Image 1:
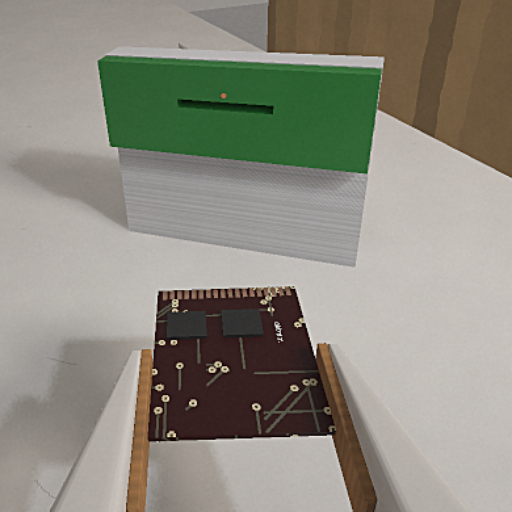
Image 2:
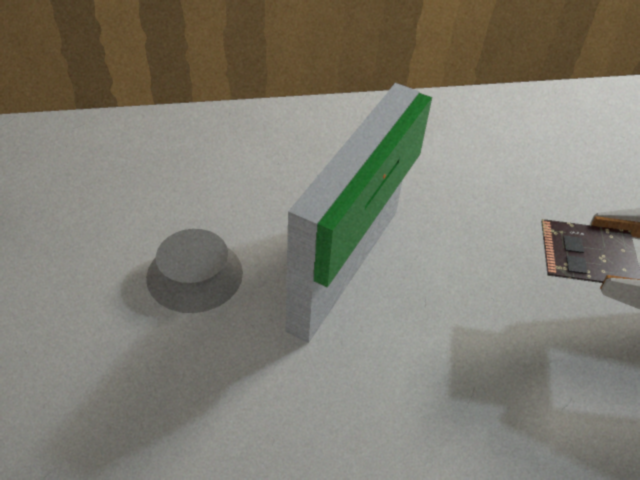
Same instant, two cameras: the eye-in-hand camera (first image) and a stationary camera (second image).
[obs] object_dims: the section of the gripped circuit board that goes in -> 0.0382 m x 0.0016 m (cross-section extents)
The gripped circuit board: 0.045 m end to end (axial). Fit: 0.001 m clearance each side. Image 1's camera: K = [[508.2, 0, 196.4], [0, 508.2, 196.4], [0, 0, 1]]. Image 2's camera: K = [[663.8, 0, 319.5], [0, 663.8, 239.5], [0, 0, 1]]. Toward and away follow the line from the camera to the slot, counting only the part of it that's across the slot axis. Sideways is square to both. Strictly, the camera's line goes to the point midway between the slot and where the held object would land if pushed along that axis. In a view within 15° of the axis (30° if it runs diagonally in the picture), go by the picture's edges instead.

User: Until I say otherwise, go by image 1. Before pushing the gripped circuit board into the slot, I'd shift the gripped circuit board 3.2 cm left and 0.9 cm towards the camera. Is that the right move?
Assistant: Not yet. Swing the gripped circuit board's tail end 17° left and 10° away from the camera, pivoting on its leading end. Then make that move, and slide it straight in.
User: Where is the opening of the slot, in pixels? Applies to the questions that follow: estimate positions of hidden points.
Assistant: [223, 106]
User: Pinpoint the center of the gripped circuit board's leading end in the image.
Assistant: [226, 290]
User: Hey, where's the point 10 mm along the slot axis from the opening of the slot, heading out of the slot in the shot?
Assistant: [216, 115]
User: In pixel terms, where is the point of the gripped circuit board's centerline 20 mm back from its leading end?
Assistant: [232, 343]
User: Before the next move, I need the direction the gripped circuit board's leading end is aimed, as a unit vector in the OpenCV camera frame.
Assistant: [-0.02, -0.49, 0.87]
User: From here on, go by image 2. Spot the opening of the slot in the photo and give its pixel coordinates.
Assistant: [382, 183]
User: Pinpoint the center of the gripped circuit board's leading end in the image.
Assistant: [544, 246]
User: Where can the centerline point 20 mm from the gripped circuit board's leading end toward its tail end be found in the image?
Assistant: [584, 251]
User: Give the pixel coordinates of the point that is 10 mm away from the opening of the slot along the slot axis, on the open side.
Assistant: [401, 190]
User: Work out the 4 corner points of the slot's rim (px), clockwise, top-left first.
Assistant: [399, 157], [398, 163], [364, 210], [365, 205]
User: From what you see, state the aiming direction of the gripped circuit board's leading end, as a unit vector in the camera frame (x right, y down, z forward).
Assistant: [-0.99, -0.13, 0.08]
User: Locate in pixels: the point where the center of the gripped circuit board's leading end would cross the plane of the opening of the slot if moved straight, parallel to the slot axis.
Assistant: [396, 187]
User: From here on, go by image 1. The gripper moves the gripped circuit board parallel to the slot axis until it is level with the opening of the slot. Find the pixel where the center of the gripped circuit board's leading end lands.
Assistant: [281, 162]
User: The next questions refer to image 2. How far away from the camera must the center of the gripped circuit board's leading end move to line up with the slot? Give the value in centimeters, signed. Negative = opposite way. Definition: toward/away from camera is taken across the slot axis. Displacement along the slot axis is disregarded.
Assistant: -3.3
